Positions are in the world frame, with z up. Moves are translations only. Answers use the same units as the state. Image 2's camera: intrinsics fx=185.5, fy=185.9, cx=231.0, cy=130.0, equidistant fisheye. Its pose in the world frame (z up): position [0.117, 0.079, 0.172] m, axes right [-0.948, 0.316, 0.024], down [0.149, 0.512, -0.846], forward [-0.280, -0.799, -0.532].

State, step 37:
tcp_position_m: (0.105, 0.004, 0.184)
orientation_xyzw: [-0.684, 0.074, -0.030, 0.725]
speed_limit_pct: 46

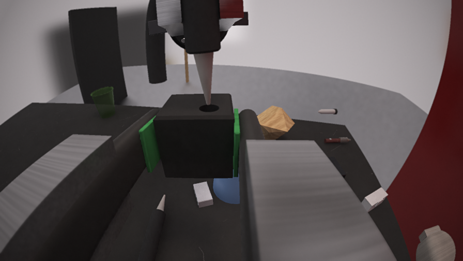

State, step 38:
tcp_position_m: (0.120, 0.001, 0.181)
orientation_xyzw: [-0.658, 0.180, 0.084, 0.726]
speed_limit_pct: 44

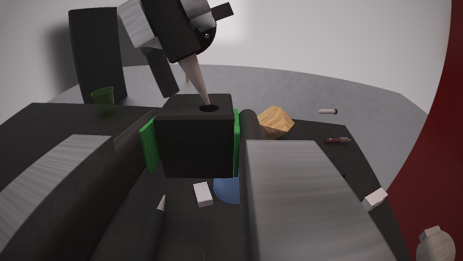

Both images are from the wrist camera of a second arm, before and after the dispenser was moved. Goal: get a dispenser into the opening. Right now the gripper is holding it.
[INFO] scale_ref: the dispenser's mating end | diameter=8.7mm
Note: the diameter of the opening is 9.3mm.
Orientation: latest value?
[-0.658, 0.180, 0.084, 0.726]
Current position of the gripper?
(0.120, 0.001, 0.181)
